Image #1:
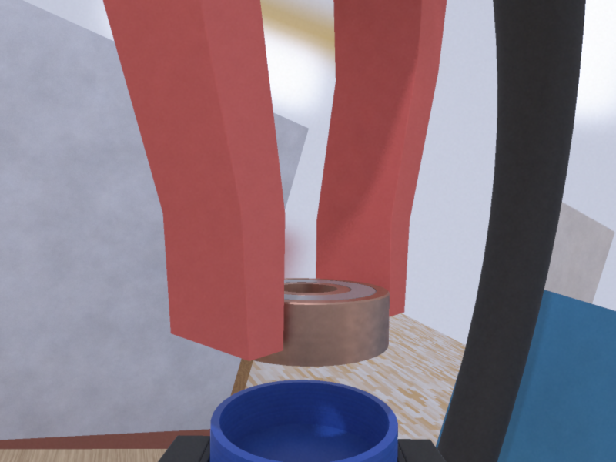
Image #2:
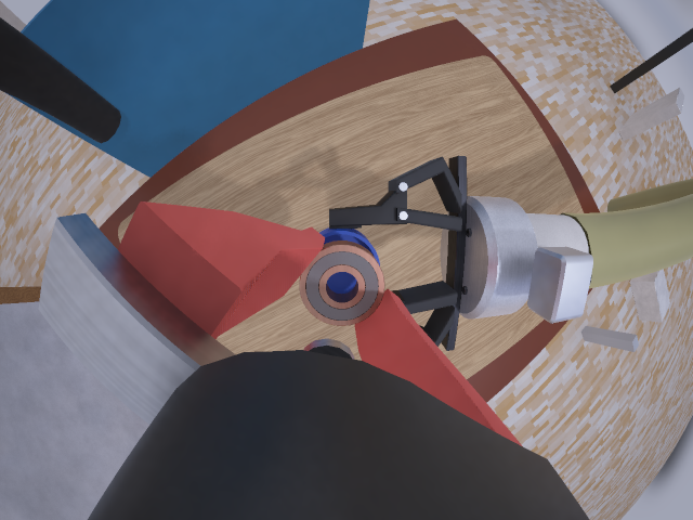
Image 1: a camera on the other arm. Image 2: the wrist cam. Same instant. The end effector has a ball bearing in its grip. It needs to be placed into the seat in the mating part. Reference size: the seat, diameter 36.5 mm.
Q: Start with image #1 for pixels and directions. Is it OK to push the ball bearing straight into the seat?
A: Yes. It's lined up and straight, so push it straight in.
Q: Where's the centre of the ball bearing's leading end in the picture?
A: (305,338)
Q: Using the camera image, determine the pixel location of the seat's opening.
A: (304,414)
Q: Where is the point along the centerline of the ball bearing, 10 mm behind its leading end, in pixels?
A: (306,292)
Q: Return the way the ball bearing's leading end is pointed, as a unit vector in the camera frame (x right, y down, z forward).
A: [-0.02, 1.00, 0.01]
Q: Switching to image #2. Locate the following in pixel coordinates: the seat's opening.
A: (340,270)
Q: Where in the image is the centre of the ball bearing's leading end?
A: (341,279)
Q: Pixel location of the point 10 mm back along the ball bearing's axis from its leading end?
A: (342,286)
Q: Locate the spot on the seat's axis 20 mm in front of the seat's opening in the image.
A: (341,281)
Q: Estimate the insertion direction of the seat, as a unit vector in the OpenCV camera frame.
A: [-0.03, -0.20, 0.98]
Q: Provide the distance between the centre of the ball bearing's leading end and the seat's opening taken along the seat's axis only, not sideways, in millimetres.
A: 16.7
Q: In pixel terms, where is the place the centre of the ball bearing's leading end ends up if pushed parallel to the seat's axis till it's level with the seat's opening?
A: (340,270)
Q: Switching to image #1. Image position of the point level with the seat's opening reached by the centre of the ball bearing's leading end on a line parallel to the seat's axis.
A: (304,414)
